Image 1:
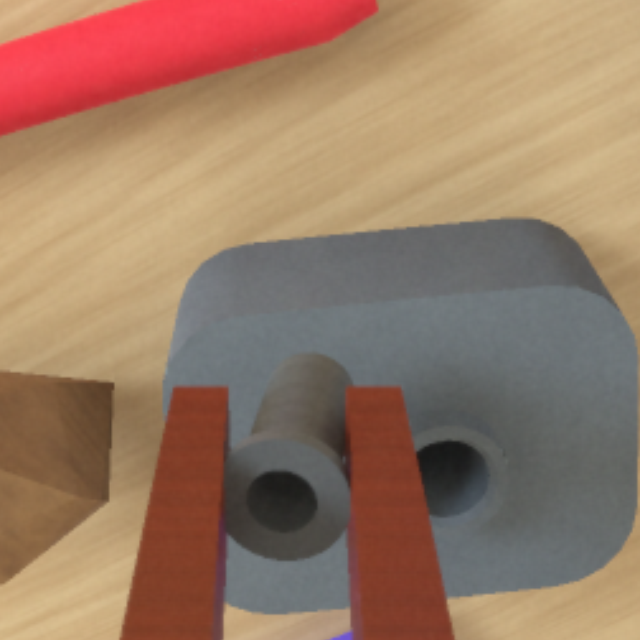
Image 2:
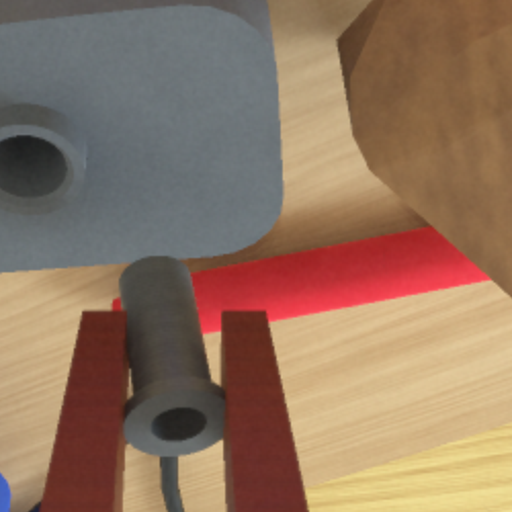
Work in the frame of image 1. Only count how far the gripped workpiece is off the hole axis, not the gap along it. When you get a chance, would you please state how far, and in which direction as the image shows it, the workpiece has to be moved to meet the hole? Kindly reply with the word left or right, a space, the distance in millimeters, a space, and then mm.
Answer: right 14.1 mm

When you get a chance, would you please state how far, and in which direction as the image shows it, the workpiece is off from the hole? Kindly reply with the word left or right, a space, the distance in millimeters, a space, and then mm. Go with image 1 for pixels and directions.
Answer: left 14.1 mm

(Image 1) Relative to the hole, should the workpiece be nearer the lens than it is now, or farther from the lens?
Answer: Farther

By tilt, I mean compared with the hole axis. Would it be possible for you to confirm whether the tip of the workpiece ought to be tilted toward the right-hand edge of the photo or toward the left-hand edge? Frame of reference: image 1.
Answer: It ought to be tilted toward the left-hand edge.

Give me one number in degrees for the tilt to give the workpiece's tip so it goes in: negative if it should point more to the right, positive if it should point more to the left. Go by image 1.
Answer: +7°

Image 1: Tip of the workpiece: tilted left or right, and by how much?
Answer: Right by 7°
